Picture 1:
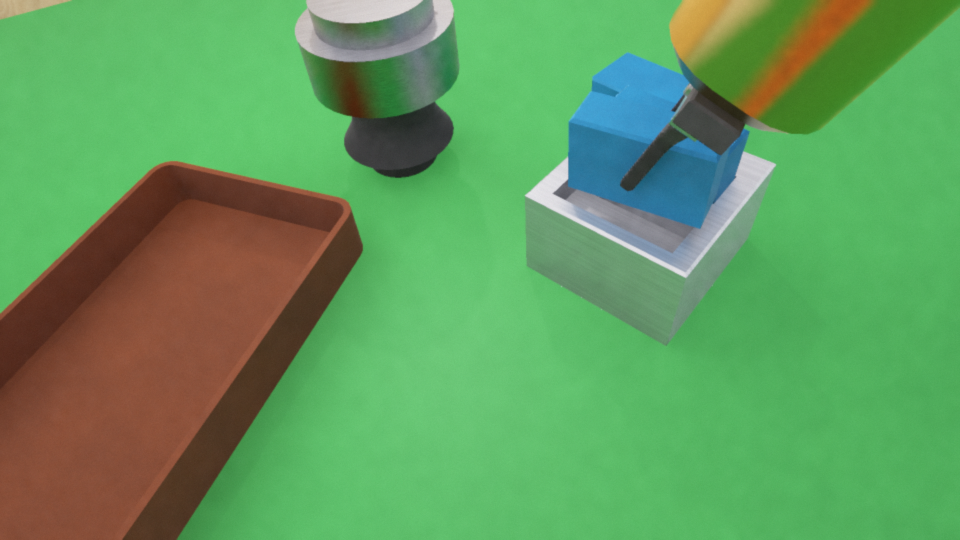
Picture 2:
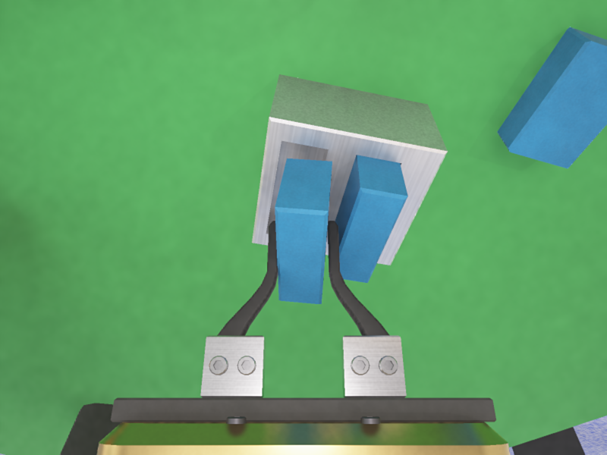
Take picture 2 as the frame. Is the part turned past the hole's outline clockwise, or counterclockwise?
counterclockwise

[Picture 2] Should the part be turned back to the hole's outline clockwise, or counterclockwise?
clockwise

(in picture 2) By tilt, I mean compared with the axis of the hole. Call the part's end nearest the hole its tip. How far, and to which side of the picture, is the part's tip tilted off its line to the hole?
3° to the right

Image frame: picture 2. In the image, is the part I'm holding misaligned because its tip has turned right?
Yes

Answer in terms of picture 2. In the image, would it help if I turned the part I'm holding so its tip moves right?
No

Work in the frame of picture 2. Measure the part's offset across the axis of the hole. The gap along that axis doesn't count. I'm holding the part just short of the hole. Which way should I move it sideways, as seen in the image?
Left.

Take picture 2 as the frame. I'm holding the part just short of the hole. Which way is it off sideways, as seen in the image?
Right.

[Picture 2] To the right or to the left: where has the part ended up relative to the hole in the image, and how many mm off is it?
To the right, 5.5 mm

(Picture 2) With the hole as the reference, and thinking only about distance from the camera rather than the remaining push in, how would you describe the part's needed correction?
Closer to the camera

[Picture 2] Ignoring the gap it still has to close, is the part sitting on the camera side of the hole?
No
